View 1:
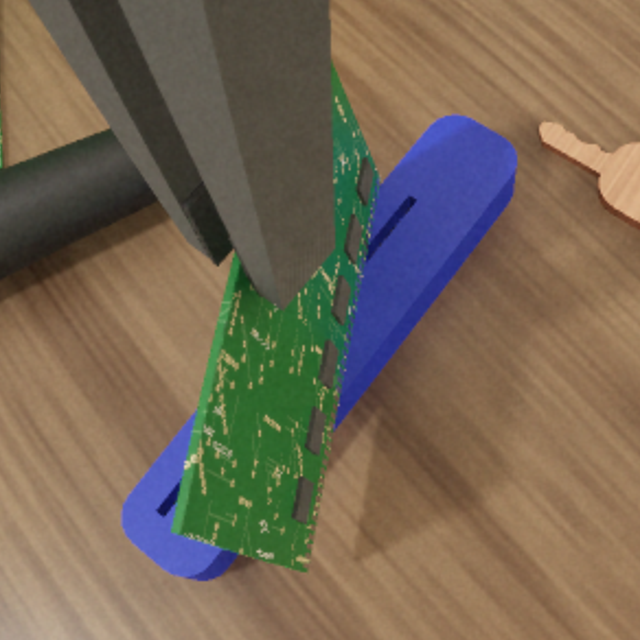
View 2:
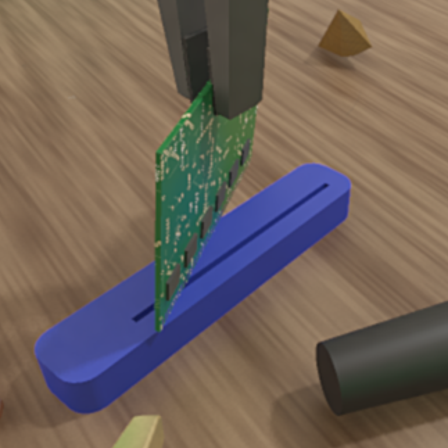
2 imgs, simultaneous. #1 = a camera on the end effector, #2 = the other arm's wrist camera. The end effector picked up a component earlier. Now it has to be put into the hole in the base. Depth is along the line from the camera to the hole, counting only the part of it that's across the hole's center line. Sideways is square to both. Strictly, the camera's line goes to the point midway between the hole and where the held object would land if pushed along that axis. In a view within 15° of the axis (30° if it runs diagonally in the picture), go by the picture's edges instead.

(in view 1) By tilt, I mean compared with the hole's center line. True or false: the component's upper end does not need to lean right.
false

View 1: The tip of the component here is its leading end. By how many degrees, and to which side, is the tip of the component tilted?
6° to the right

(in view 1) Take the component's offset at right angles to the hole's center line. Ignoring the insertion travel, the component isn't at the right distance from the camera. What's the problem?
It's too close to the camera.

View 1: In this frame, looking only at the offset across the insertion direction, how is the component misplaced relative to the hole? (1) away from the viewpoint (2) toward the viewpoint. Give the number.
2

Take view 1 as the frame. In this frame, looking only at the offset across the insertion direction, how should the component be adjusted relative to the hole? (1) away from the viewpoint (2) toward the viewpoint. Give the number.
1

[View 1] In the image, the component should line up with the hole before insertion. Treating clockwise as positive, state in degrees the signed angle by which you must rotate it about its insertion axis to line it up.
+27°

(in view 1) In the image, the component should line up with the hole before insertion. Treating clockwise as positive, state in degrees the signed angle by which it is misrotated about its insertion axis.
-27°

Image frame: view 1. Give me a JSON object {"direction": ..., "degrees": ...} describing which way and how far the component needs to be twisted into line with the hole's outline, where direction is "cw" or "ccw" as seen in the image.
{"direction": "cw", "degrees": 27}

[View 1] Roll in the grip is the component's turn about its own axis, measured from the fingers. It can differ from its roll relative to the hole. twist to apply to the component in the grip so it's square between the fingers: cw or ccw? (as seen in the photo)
cw

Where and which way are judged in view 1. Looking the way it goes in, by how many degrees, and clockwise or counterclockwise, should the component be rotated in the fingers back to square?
It should be rotated 27° clockwise back to square.

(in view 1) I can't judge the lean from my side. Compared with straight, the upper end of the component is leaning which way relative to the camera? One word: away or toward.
away

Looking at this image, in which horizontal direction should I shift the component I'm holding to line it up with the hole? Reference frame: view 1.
To the left.

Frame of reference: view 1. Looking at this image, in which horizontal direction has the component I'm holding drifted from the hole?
To the right.

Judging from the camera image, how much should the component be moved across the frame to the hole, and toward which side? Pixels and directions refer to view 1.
9.1 mm toward the left
